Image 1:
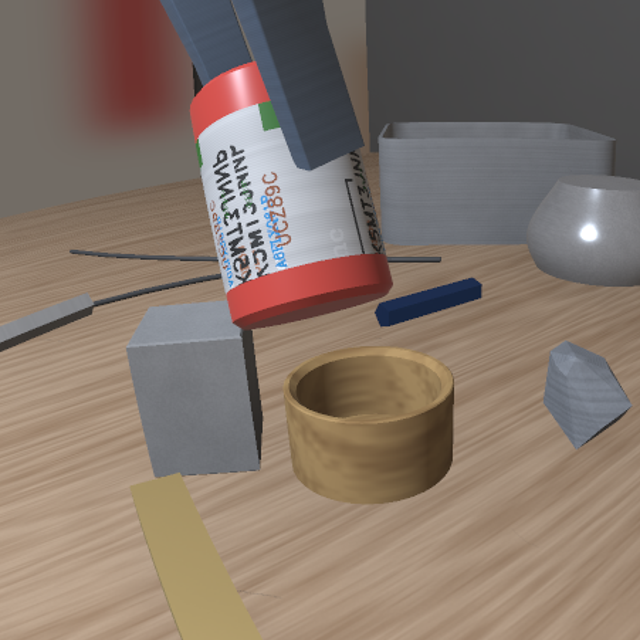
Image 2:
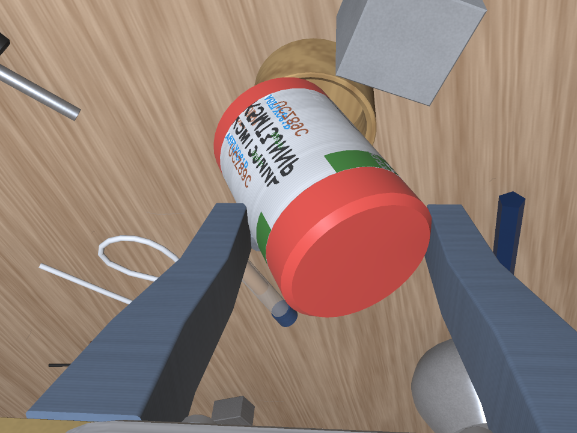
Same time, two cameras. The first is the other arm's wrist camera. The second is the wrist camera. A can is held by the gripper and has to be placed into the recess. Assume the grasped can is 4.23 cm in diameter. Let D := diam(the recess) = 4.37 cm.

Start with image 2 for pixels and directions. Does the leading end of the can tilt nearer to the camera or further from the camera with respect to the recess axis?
further
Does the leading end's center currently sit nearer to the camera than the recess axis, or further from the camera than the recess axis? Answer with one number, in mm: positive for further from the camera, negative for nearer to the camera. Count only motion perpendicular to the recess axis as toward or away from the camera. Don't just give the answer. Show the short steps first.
Image 2: leading end at (274, 134), recess at (310, 131)
Image 1: leading end at (314, 311), recess at (368, 379)
Let g be the gap along the axis, d the offset away from image 2's camera, and s the offset to the right in image 2
s ≈ -13.0 mm
In image 2 it looks 1.5 mm out along the axis: 0.58 g + 0.82 d + 0.04 s = 1.5
In image 1 it looks 17.9 mm out along the axis: 0.9 g + 0.14 d + 0.42 s = 17.9
Solving: g = 28.7 mm, d = -17.9 mm
So: -17.9
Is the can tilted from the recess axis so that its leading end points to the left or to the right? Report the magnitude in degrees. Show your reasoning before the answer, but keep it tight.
Leading end at (274, 134)
50 mm back along its center line: (341, 233)
If it were straight, that would be at (256, 246)
The difference has a component of 82.5 px to the right
At about 3.8 px/mm, that's 82.5 / 3.8 = 21.7 mm
Its rear end leans asin(21.7 / 50) = 26° that way, so its leading end points to the left
So: 26° left
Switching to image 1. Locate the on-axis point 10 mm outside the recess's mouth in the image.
(366, 348)
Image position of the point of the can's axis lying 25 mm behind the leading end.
(293, 218)
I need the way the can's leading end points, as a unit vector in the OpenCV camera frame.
[0.24, 0.97, -0.02]
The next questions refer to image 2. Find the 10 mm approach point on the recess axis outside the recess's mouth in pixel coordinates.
(309, 147)
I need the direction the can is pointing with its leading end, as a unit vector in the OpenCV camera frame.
[-0.37, -0.63, 0.68]
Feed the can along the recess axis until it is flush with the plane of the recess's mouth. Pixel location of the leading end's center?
(281, 88)
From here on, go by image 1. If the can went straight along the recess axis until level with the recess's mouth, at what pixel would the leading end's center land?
(322, 410)
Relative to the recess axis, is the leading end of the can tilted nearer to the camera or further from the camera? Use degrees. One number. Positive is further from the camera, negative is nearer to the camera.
-24
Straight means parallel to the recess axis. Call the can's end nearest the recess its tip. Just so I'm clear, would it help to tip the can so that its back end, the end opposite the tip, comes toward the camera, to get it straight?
Yes
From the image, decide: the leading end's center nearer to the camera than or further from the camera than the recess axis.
nearer
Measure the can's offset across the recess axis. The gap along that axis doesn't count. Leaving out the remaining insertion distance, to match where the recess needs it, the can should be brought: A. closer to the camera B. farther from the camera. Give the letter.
B
